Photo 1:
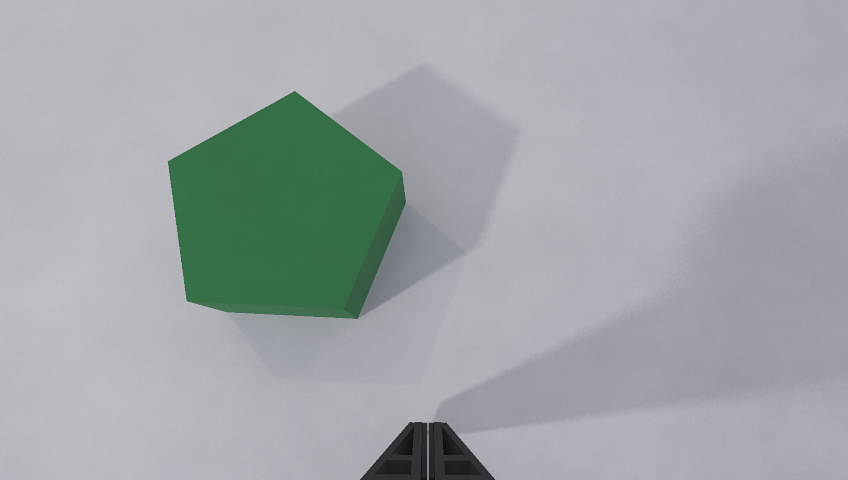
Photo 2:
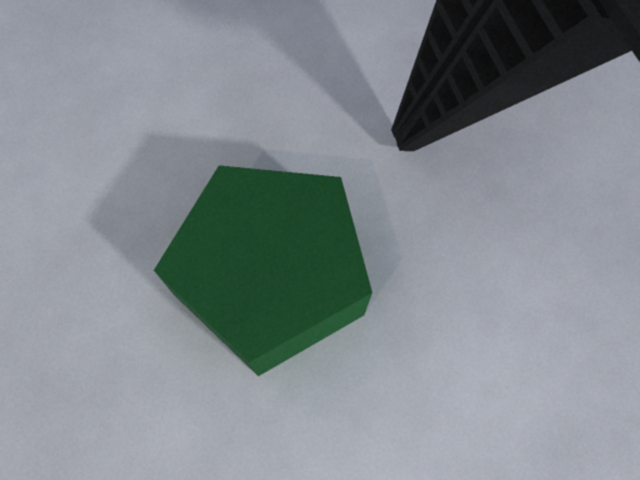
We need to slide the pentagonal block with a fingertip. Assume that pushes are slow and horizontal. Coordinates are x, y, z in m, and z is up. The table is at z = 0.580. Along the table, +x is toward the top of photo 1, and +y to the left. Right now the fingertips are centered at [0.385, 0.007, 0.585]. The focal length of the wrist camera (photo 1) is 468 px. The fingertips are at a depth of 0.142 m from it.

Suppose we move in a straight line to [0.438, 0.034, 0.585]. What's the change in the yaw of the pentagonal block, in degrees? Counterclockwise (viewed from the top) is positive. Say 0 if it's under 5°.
0

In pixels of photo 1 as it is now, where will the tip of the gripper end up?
[348, 263]

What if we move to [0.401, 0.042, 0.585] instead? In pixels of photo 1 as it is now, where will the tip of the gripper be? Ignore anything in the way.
[318, 378]

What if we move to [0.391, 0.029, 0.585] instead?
[356, 413]
